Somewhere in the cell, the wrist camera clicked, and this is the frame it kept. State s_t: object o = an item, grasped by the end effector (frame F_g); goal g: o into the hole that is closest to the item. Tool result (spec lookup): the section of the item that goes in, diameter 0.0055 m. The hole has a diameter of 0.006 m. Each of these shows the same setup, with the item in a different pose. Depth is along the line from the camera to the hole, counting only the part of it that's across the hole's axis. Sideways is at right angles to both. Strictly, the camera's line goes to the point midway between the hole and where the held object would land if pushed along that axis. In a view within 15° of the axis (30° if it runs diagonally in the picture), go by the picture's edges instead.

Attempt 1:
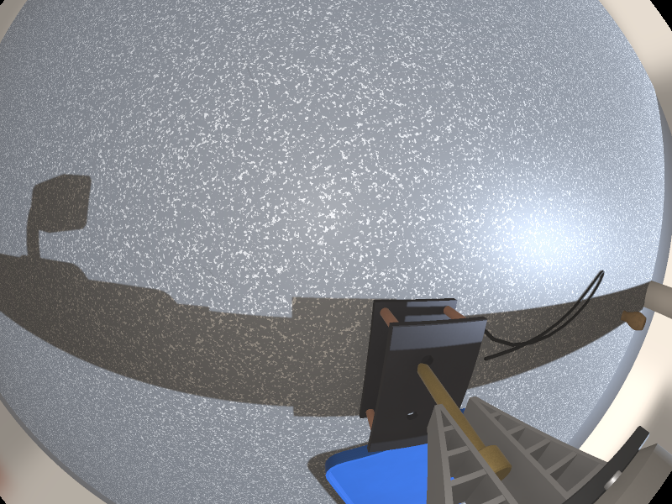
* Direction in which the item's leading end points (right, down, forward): [-0.04, -0.14, 0.99]
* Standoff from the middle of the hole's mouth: 0 mm

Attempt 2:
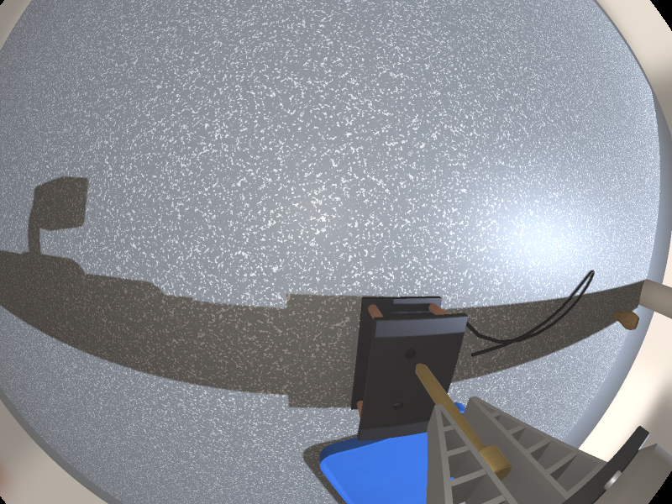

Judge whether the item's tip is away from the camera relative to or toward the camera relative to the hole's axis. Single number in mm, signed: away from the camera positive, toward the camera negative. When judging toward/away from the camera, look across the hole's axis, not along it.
0
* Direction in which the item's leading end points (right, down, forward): [-0.06, -0.14, 0.99]
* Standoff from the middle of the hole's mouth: 11 mm

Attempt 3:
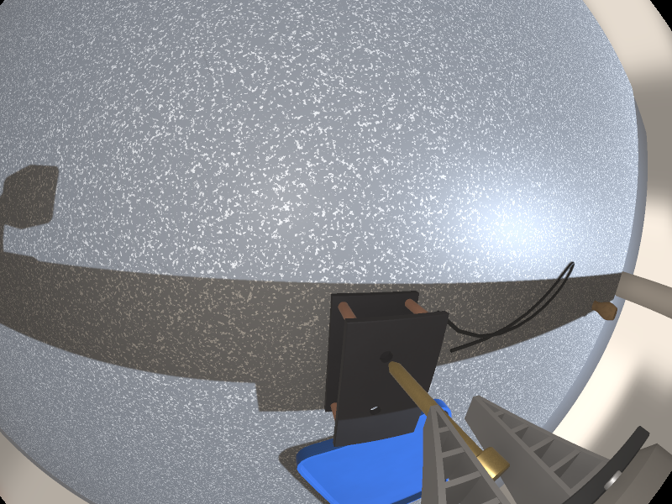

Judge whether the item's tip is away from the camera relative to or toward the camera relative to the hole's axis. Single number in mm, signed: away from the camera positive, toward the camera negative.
0
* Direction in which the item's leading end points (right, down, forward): [-0.31, -0.24, 0.92]
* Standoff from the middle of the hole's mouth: 5 mm

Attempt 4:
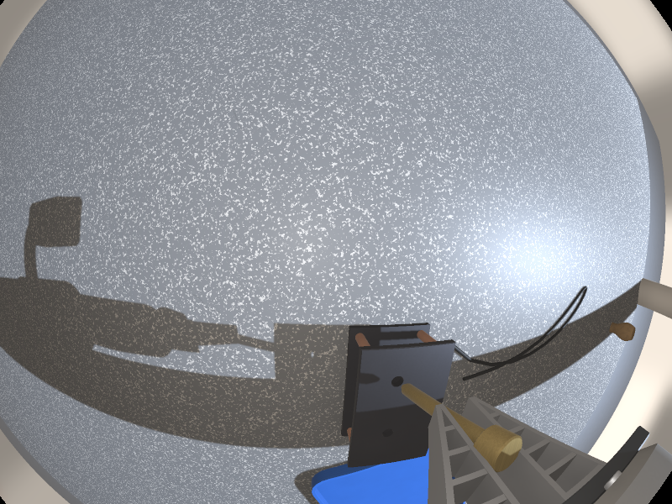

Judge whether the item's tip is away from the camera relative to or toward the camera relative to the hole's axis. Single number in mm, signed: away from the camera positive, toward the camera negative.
-2
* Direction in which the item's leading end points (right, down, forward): [-0.17, 0.16, 0.97]
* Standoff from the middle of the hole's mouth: 8 mm

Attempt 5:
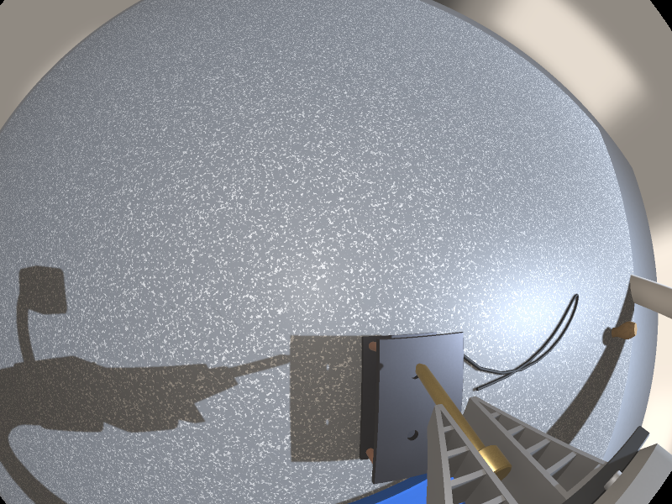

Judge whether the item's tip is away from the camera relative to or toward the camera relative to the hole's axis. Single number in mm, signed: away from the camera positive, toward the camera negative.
-6
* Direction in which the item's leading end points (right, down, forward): [-0.06, -0.14, 0.99]
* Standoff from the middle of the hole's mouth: 11 mm

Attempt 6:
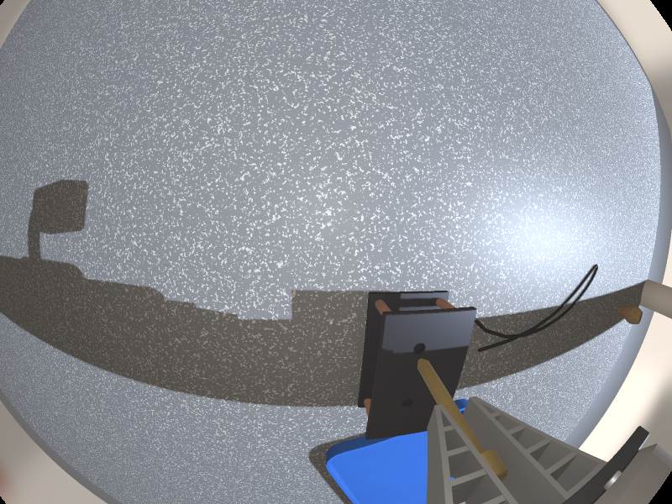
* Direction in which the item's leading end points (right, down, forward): [-0.05, -0.22, 0.97]
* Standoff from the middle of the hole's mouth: 9 mm

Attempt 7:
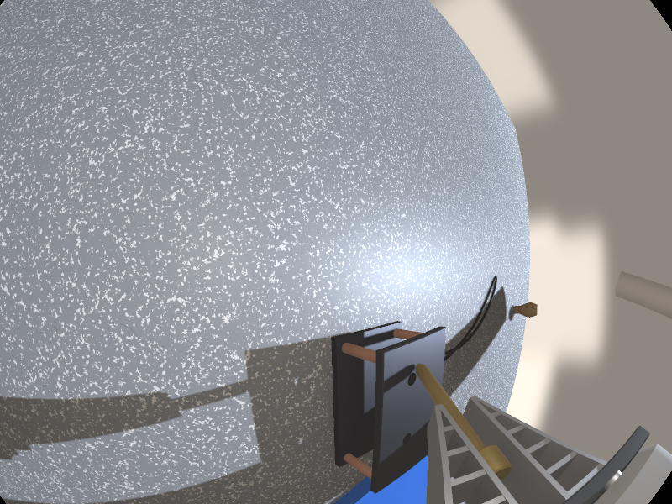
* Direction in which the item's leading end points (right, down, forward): [-0.06, -0.14, 0.99]
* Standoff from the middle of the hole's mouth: 1 mm

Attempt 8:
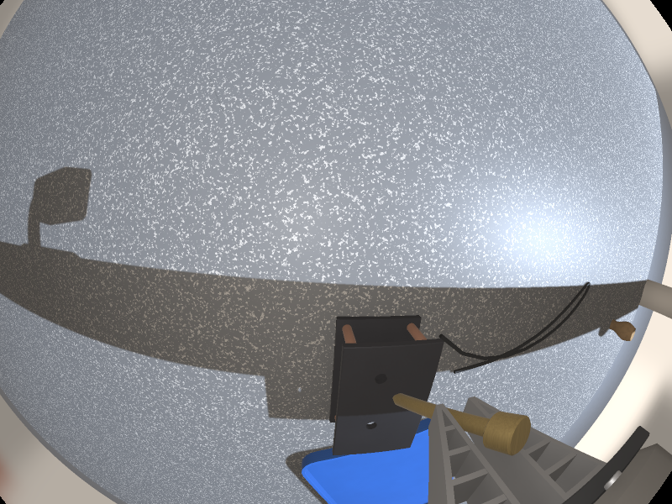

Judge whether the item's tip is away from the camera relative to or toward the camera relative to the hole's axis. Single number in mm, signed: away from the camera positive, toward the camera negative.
4
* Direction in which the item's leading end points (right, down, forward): [-0.29, 0.29, 0.91]
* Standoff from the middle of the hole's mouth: 11 mm
